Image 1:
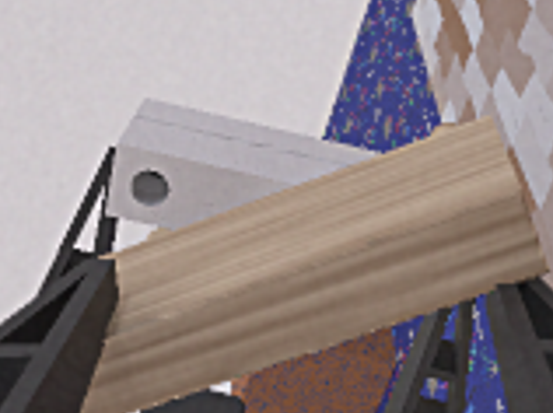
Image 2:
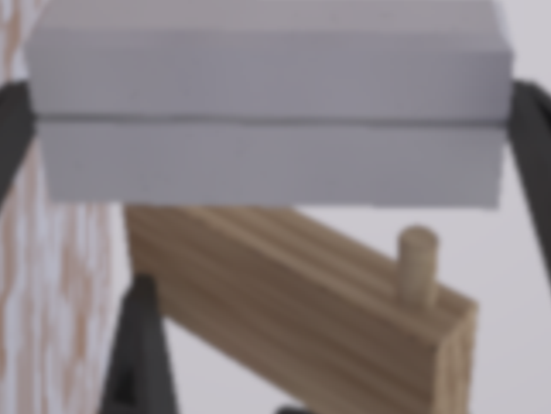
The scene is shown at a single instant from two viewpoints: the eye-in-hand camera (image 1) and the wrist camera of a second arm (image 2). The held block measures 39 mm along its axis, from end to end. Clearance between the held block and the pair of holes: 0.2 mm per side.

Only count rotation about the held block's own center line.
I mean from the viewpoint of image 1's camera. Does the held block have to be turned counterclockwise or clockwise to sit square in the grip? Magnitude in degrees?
Clockwise, 20.7 degrees
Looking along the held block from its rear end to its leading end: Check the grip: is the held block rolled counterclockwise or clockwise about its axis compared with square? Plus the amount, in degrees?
Counterclockwise, 20.7 degrees
